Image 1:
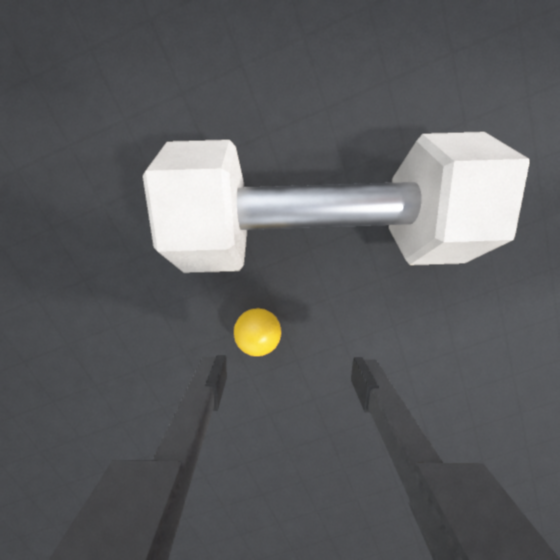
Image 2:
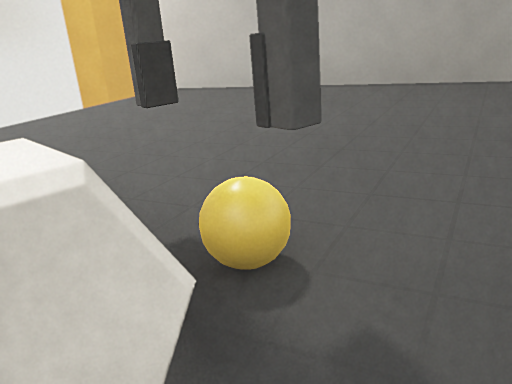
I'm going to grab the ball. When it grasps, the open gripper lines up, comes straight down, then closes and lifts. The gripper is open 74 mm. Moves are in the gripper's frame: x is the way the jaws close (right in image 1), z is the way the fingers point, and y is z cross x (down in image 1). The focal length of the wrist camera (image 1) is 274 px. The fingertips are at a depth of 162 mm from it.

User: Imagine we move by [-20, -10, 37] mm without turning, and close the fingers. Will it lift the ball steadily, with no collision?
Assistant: Yes.
